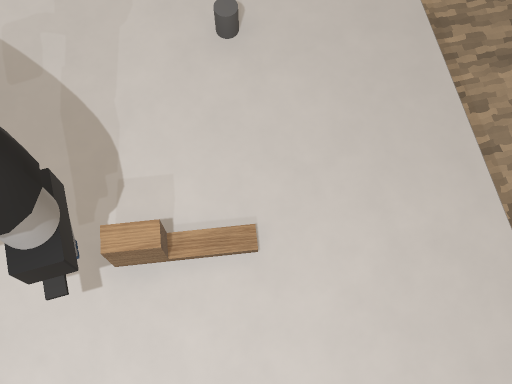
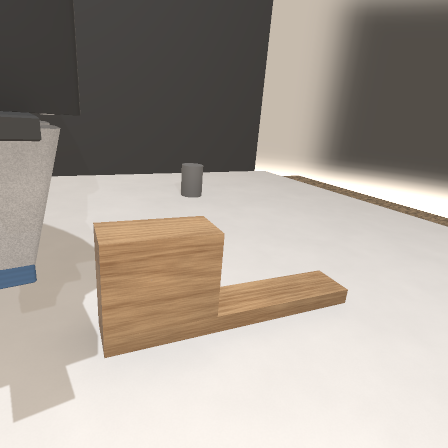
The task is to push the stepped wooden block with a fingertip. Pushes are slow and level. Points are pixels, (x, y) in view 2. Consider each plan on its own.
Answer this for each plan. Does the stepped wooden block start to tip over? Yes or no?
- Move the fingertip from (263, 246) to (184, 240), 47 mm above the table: No
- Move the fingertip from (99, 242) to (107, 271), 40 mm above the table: No
